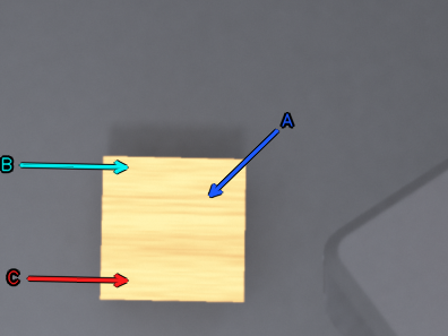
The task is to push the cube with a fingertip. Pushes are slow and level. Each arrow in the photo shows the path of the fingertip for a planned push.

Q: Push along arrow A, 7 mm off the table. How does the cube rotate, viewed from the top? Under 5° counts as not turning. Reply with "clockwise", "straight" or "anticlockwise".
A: straight
